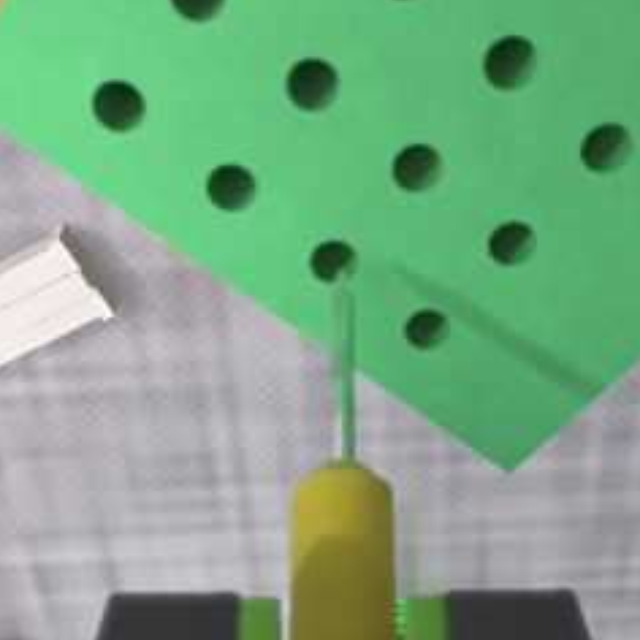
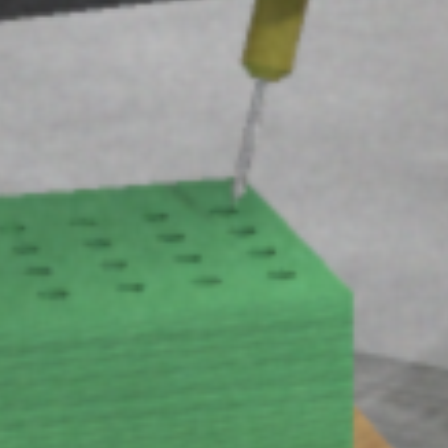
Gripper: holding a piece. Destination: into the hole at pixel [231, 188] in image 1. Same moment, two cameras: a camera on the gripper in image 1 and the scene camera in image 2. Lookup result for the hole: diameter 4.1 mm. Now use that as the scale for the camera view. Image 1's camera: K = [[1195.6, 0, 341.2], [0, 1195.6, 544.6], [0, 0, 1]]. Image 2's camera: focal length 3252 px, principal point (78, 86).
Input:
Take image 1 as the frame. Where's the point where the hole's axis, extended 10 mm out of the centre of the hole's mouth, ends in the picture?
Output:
(224, 248)
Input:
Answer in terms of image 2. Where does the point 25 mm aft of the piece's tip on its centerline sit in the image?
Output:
(273, 36)
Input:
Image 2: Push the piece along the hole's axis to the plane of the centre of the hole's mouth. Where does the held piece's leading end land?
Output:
(234, 232)
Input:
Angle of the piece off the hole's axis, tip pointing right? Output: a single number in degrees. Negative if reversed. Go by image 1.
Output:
-1
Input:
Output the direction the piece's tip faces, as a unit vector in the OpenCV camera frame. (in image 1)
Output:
[0.00, -0.90, 0.44]
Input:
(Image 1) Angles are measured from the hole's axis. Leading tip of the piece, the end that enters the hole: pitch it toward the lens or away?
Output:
Away
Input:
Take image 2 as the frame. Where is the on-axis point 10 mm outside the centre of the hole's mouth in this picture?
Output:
(260, 183)
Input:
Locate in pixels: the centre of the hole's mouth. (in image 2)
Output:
(261, 252)
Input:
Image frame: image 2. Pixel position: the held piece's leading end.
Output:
(233, 208)
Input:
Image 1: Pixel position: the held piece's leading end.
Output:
(341, 271)
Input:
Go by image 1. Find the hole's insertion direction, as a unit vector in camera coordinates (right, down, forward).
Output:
[-0.02, -0.67, 0.75]
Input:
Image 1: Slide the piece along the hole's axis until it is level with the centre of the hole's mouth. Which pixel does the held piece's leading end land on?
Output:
(340, 249)
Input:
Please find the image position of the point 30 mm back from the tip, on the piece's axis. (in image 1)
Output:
(342, 613)
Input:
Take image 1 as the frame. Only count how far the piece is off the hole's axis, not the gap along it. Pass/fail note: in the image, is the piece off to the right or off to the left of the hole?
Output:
Off to the right
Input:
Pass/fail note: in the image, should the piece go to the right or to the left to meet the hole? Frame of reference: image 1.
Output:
To the left
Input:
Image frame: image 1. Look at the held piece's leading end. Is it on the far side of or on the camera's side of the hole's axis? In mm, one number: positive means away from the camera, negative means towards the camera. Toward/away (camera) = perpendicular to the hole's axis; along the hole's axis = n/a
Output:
4.9
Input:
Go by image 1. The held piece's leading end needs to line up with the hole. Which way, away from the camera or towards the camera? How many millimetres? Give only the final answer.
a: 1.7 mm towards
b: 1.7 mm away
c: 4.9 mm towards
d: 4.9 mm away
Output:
c
